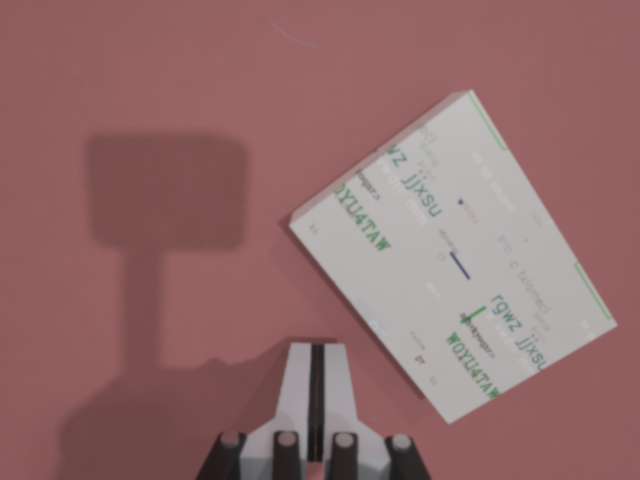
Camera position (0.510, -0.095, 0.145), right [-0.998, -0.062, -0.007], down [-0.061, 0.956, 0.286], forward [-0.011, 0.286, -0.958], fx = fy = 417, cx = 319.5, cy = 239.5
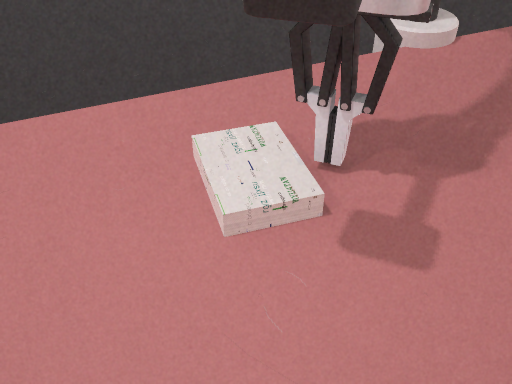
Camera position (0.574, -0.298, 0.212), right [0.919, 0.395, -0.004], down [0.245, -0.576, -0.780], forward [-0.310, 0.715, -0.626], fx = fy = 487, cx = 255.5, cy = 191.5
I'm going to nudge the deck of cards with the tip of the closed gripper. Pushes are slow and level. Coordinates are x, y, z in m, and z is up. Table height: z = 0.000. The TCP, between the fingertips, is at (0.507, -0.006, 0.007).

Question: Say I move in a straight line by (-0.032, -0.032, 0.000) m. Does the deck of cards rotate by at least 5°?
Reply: No.

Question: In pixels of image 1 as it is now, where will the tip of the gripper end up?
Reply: (412, 288)

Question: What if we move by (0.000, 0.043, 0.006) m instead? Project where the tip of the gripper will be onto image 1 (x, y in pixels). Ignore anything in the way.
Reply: (310, 464)
